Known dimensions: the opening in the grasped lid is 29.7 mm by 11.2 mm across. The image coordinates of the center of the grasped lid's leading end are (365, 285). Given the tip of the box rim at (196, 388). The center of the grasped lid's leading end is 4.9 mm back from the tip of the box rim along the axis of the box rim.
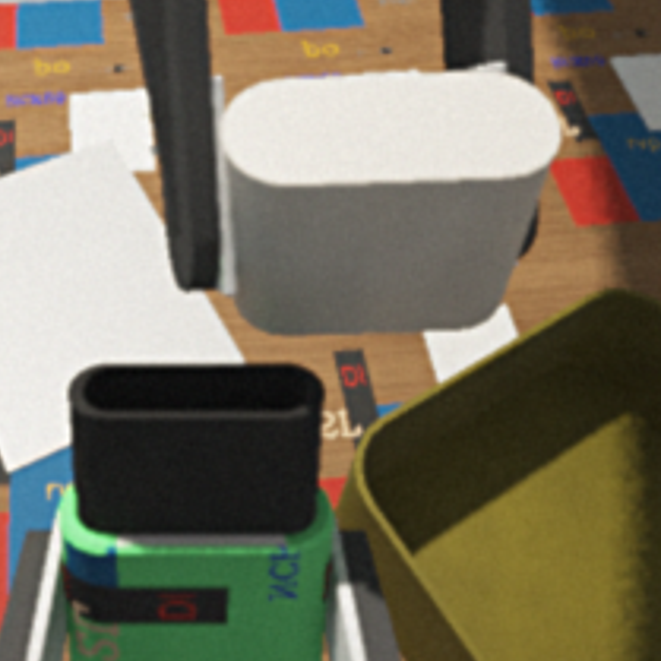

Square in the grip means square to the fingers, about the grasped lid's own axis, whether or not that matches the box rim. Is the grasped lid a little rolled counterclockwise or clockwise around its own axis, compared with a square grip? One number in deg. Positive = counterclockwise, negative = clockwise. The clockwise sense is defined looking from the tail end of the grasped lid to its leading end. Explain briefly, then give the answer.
Across its leading end, its midline runs from (231, 289) to (500, 281)
Square in the fingers, that would run from (235, 313) to (491, 258)
So it's rolled about 12° clockwise
Final answer: -12

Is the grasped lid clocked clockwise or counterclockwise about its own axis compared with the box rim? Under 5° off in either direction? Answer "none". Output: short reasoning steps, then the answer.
Across its leading end, its midline runs from (231, 289) to (500, 281)
Matched to the box rim, that would run from (231, 291) to (499, 279)
So it's rolled about 1° clockwise
Final answer: none

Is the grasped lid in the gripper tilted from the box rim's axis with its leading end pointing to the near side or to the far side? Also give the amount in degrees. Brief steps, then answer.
If it were straight, the grasped lid would be seen about 59° from end-on
It's seen about 33° from end-on
Its tail end leans 59 - 33 = 26° to the near side, so its leading end points to the far side
Final answer: 26° to the far side

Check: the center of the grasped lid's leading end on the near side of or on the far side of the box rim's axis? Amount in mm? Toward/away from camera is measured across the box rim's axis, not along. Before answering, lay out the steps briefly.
Leading end at (365, 285), box rim at (196, 388)
Gap along the axis ≈ 4.9 mm
Pushed straight on, it lands at (362, 319)
Its miss has a component of 78.8 px to the far side
Scale that way ≈ 5.07 px/mm
Offset = 78.8 / 5.07 = 15.5 mm
Final answer: 15.5 mm to the far side

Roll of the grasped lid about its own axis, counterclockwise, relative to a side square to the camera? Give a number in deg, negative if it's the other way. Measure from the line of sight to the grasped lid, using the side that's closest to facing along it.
13
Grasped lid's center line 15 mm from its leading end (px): (376, 209)
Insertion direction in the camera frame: [0.00, 0.91, 0.41]
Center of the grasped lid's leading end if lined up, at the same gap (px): (196, 350)
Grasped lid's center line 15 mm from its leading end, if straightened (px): (374, 171)
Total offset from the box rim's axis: 24.3 mm
